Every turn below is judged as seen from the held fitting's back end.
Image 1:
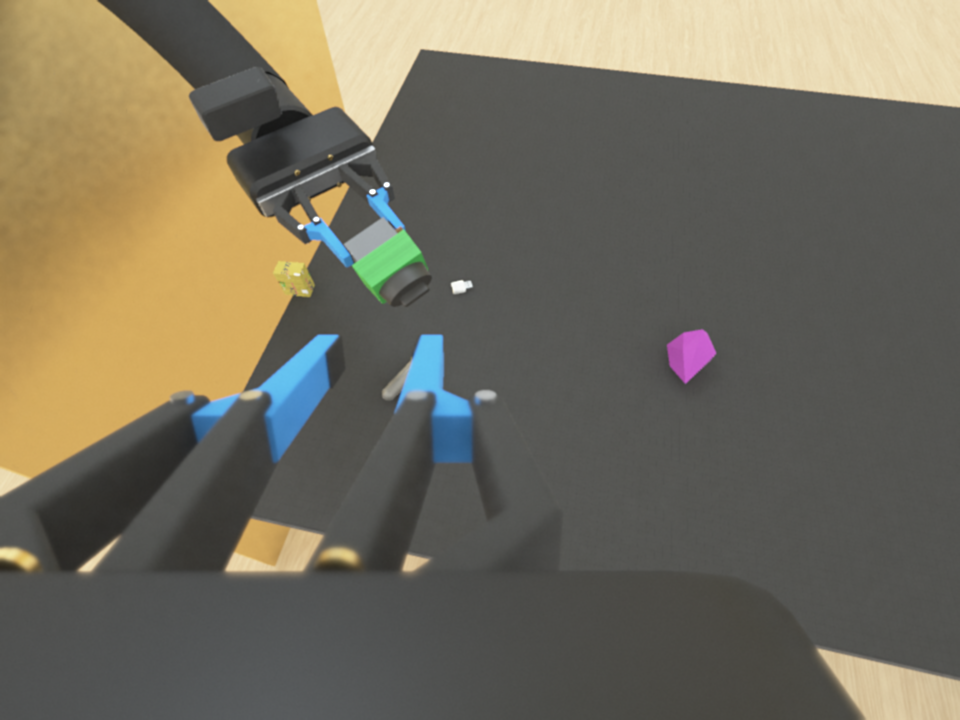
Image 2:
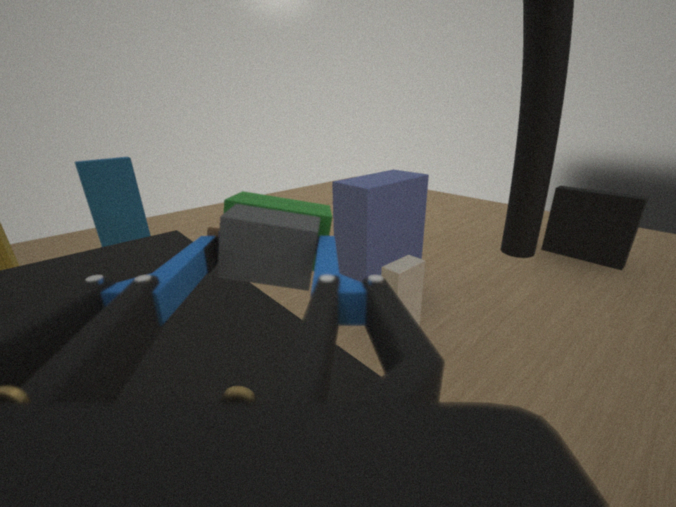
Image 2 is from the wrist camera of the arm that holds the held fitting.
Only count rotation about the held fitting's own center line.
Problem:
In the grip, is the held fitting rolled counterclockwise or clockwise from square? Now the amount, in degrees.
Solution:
clockwise, 10°
